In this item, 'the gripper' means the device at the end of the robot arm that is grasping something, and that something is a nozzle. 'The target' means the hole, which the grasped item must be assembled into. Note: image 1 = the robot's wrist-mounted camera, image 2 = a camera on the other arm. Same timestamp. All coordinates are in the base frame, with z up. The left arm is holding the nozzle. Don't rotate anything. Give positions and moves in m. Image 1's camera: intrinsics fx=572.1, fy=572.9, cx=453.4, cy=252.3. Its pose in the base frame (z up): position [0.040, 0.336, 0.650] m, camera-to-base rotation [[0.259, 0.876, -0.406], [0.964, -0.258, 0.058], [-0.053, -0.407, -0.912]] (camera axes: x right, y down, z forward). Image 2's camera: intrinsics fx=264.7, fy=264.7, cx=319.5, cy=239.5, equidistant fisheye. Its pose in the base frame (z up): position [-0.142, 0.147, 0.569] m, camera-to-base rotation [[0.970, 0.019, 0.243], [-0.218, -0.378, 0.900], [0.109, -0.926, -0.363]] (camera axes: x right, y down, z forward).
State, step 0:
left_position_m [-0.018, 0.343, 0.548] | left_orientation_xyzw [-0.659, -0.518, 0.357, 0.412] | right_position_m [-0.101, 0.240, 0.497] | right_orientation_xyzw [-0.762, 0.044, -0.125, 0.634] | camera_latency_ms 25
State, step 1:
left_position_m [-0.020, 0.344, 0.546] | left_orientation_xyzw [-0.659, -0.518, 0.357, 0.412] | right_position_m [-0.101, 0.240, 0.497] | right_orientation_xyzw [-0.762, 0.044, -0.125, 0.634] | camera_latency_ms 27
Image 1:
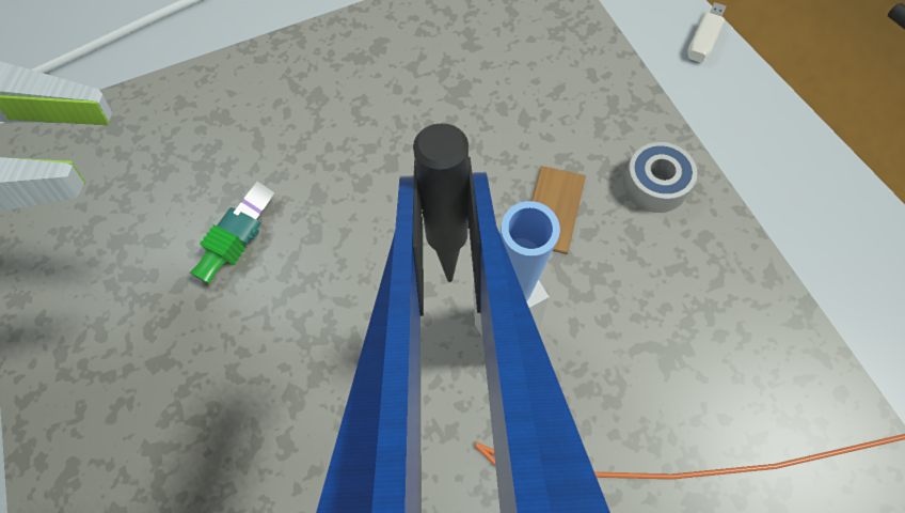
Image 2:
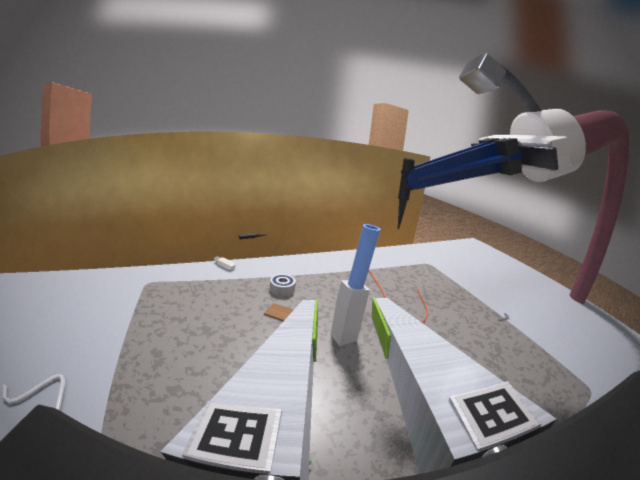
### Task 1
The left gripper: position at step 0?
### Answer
[-0.018, 0.343, 0.548]
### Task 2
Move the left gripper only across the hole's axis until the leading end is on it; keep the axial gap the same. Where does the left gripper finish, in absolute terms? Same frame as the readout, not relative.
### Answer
[-0.032, 0.372, 0.547]
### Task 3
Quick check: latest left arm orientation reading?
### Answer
[-0.659, -0.518, 0.357, 0.412]
